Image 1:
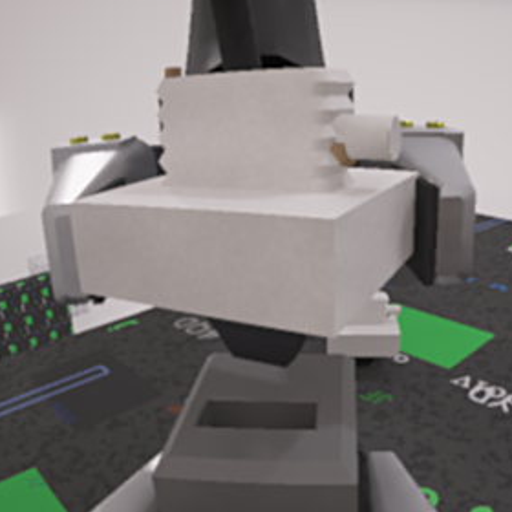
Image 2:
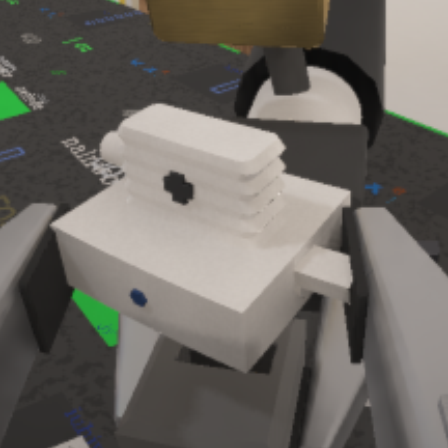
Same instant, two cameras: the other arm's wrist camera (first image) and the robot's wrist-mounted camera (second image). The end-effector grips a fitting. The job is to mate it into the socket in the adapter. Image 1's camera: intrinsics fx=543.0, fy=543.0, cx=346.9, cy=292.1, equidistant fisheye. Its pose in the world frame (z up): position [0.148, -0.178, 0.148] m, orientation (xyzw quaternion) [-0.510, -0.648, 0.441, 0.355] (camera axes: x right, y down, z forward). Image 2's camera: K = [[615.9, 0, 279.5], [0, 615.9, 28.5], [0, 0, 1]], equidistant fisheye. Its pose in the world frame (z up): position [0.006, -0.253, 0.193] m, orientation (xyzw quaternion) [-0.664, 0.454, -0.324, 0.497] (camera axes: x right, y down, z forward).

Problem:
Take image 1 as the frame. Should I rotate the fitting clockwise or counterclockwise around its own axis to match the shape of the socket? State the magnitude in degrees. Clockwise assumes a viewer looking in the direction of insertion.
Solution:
counterclockwise, 21°
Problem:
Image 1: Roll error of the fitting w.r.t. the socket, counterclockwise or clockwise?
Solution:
clockwise
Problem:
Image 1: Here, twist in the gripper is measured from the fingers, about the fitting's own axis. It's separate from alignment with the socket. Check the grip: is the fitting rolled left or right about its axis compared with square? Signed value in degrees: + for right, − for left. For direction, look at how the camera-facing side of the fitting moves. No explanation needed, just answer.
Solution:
-30
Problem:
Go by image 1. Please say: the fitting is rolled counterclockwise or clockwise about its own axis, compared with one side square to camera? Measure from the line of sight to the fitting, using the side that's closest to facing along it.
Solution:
clockwise
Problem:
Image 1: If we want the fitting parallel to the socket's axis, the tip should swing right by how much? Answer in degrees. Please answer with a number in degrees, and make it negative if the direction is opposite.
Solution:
0
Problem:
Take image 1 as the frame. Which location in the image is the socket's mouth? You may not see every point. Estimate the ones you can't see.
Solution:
[257, 413]
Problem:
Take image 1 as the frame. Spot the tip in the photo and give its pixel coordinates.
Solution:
[264, 357]
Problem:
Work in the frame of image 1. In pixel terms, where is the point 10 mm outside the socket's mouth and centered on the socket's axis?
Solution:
[252, 358]
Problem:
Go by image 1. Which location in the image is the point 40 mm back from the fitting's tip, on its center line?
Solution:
[251, 89]
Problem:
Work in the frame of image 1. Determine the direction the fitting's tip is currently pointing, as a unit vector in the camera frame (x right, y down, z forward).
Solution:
[0.00, 0.93, 0.36]
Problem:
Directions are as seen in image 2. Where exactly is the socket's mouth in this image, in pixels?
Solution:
[226, 352]
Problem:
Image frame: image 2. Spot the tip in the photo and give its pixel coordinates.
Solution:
[214, 326]
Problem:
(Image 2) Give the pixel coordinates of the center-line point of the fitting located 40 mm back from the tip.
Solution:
[197, 142]
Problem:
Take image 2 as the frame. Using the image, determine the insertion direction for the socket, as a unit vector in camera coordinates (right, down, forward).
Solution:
[0.01, 0.95, 0.30]
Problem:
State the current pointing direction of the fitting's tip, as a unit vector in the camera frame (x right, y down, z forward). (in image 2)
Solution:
[0.01, 0.95, 0.30]
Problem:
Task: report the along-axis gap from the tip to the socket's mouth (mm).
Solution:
9.2 mm
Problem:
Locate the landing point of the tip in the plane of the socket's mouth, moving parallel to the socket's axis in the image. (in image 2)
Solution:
[217, 357]
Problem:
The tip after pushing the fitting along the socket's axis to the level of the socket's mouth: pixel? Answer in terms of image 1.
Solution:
[268, 407]
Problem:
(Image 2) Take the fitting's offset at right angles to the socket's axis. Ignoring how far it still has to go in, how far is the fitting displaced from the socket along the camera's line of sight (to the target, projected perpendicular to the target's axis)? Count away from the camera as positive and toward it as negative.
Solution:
-1.2 mm
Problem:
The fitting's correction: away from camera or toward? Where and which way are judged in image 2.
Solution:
Away from the camera.
